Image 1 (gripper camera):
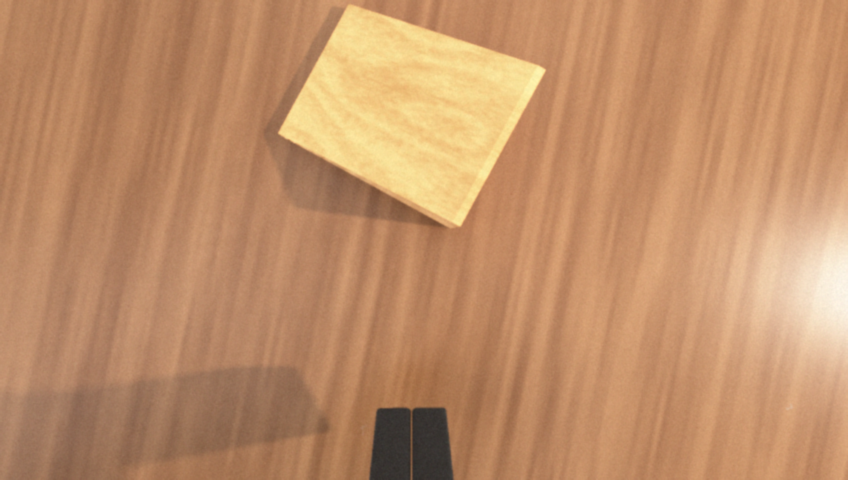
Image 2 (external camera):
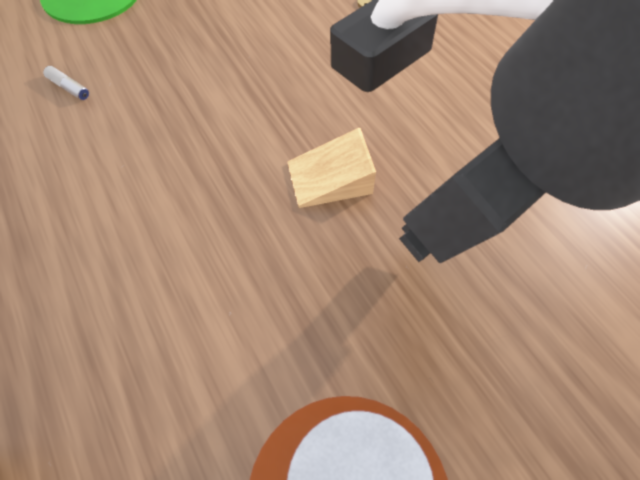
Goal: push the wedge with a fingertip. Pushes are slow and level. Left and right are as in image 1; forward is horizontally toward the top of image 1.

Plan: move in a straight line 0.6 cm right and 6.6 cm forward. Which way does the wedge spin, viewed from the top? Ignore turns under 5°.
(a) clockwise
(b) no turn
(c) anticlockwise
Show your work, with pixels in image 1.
The push goes from (411, 437) to (437, 158).
In image 1, it goes mostly up.
The center of mass is at (423, 123). Projected to the push's height, it's at (425, 110).
The push's line passes right of the center of mass.
Pushing up, right of the center of mass, turns it counterclockwise.
Answer: c

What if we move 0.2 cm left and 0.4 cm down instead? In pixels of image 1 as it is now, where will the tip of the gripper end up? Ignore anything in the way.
(403, 429)

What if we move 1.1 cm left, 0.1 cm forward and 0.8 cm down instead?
(369, 420)

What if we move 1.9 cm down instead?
(411, 406)
